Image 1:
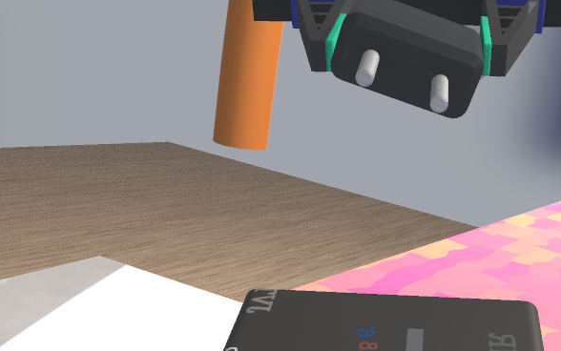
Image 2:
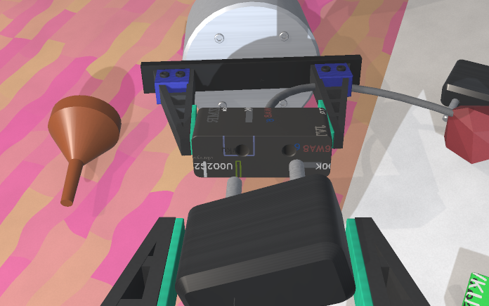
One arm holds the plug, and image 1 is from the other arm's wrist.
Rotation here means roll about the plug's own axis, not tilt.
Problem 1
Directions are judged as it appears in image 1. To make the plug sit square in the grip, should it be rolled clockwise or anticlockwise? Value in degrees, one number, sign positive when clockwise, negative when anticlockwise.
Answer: -18
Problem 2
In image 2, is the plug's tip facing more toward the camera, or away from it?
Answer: Away
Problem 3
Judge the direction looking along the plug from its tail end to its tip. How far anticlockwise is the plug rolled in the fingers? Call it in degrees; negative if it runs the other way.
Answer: 18
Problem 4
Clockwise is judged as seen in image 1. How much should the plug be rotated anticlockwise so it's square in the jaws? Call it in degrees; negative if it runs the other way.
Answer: 18
